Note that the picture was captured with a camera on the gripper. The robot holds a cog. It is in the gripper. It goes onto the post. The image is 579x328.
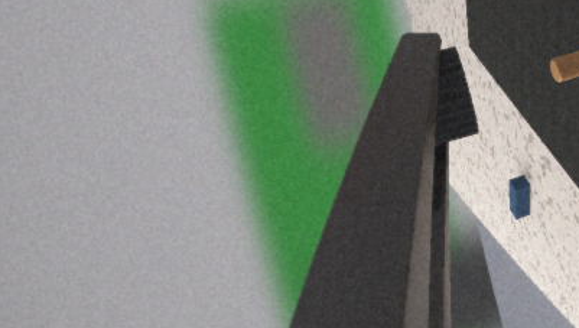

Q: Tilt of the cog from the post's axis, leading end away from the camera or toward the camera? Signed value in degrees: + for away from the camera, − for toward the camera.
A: -6
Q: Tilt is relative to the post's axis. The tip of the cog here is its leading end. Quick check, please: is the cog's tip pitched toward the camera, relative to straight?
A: Yes
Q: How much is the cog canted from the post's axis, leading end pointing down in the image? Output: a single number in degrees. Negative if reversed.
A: 1
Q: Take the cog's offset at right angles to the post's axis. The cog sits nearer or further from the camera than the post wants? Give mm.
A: Further, 2.6 mm.
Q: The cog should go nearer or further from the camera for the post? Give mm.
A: Nearer, 2.6 mm.
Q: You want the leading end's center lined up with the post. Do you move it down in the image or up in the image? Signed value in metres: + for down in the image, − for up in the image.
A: 0.0017
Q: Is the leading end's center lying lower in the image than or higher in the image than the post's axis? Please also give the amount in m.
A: Higher, 0.0017 m
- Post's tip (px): (554, 70)
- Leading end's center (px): (466, 89)
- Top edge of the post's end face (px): (551, 60)
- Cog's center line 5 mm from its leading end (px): (447, 95)
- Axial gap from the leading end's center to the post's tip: 0.0229 m
